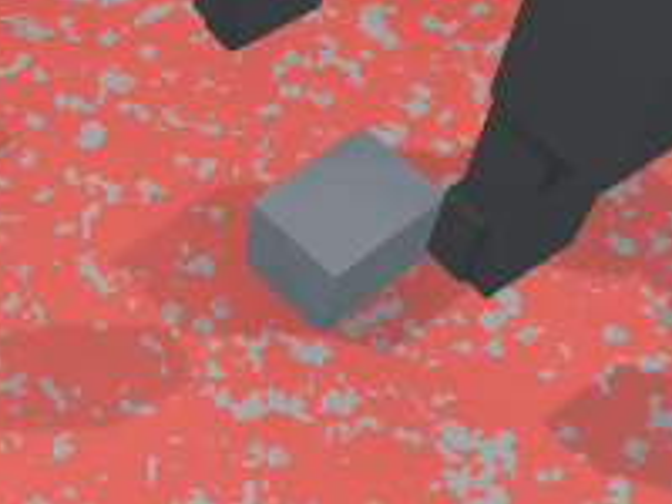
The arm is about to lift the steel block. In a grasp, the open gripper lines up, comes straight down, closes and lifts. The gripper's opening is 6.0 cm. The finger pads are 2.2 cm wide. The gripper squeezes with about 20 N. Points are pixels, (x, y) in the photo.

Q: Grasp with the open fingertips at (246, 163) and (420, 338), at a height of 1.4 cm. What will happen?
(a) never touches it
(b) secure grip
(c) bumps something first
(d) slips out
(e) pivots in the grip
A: b
